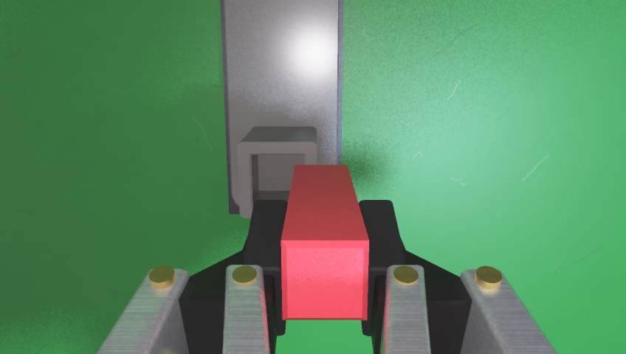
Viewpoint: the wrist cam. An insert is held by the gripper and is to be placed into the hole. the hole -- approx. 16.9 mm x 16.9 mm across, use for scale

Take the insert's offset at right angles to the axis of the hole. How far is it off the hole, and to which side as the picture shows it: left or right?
14.0 mm to the right
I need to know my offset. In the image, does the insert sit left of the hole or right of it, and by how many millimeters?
Right of it, 14.0 mm
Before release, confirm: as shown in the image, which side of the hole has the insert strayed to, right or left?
Right
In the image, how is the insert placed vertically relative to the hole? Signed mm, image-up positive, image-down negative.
-0.9 mm
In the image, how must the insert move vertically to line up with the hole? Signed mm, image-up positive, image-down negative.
+0.9 mm
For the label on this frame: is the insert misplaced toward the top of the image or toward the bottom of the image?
Bottom
